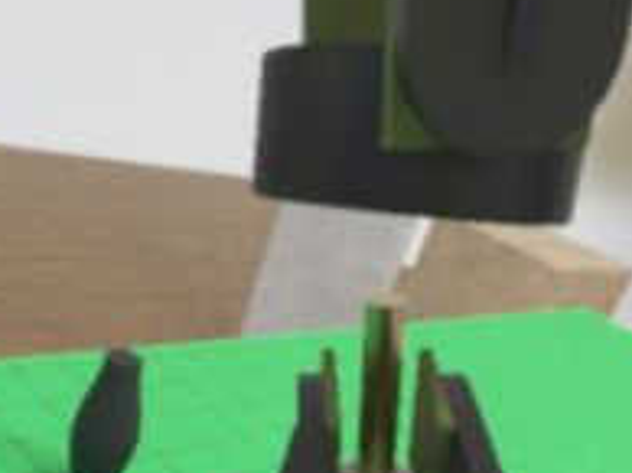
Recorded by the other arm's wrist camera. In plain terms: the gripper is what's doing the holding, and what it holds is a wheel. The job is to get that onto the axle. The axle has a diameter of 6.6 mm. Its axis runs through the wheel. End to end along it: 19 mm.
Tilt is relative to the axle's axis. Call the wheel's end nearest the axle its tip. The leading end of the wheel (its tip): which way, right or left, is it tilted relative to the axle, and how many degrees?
Left, 3°
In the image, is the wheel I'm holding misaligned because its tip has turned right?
No
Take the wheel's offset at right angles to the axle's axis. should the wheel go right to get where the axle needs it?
no
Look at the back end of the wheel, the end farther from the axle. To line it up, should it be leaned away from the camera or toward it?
Toward it
